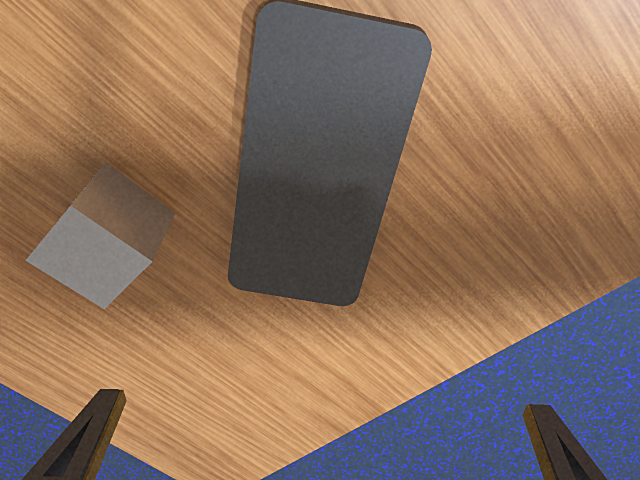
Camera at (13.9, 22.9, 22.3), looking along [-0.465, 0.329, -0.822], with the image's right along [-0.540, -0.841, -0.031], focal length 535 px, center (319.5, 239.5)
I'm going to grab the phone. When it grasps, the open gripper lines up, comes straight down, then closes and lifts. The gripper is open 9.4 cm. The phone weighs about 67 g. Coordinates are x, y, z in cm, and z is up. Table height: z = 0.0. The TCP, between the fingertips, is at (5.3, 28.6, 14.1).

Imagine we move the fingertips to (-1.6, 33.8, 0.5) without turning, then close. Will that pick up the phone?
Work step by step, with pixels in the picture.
Open fingertips: (229, 295) and (405, 301)
Their height above the table: 0.5 cm
Way in: clear.
The fingers overlap it by 0.4 cm from their tips.
They only catch its edge, so the first finger pushes it aside.
Answer: No

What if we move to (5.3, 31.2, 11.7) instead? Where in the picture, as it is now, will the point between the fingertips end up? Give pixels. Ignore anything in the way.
(247, 364)

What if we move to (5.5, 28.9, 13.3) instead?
(307, 375)
